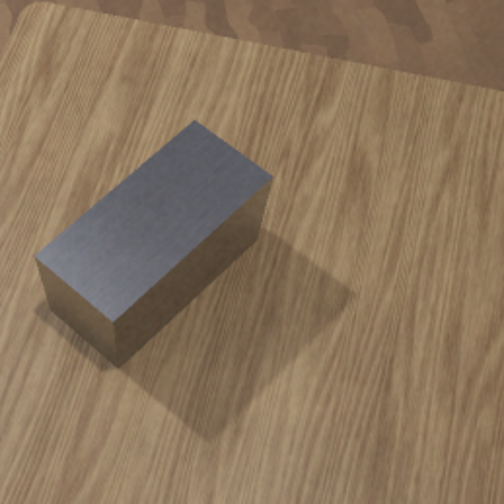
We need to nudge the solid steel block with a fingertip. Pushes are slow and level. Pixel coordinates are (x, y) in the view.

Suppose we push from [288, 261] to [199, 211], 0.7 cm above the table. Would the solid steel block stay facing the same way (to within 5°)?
No.
